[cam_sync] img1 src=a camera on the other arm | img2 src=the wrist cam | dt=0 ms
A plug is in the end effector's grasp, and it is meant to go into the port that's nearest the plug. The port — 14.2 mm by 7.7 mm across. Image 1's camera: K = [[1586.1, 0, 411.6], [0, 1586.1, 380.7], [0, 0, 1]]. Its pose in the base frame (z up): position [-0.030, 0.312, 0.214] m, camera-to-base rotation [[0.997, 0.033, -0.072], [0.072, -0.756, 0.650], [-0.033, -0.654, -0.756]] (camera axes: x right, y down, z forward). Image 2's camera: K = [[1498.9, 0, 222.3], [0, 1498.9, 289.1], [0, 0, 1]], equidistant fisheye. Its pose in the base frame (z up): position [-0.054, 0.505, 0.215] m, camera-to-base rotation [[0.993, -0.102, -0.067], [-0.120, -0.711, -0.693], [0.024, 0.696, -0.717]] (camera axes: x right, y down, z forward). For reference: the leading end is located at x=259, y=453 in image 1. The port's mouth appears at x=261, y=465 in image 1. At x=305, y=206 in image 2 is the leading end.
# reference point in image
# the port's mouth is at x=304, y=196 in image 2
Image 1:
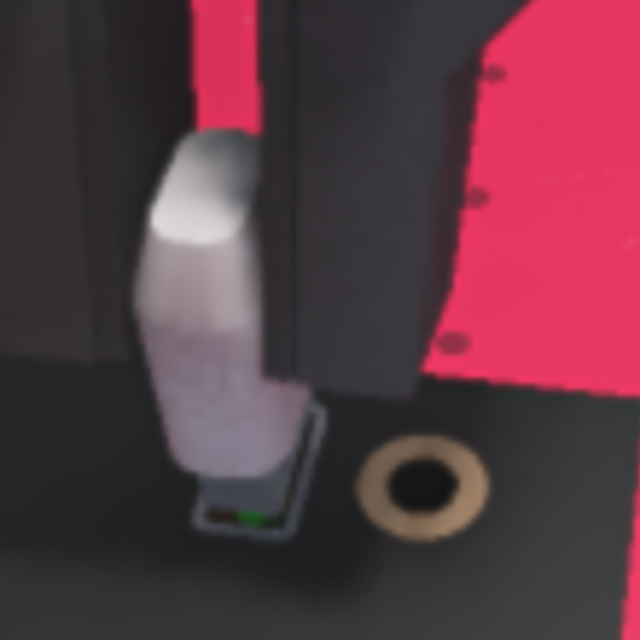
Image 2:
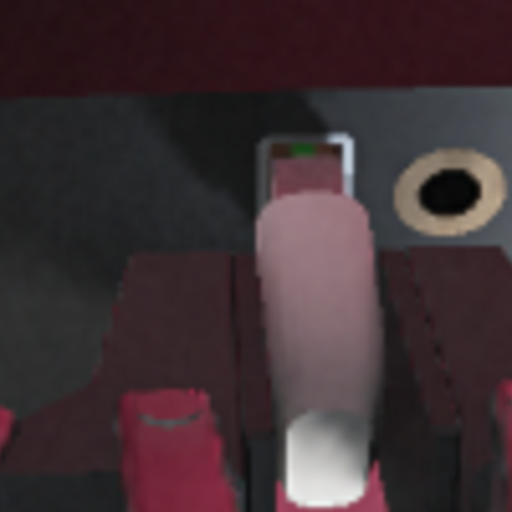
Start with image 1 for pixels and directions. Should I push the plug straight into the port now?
Yes. It's lined up and straight, so guide it straight in.
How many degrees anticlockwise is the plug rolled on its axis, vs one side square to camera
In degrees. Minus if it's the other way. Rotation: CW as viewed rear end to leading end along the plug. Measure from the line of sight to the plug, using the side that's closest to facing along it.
-22
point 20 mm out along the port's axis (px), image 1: x=236, y=321
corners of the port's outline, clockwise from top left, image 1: x=240, y=404, x=317, y=413, x=283, y=532, x=202, y=521
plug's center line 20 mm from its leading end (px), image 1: x=233, y=306
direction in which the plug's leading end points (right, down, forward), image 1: [0.04, 0.65, 0.76]
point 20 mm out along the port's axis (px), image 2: x=317, y=333
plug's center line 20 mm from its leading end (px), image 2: x=317, y=346
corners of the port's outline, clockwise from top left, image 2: x=268, y=144, x=343, y=142, x=338, y=245, x=267, y=247
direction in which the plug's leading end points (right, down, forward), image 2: [-0.02, -0.70, 0.72]
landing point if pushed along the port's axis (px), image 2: x=304, y=195
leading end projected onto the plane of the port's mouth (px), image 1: x=261, y=465
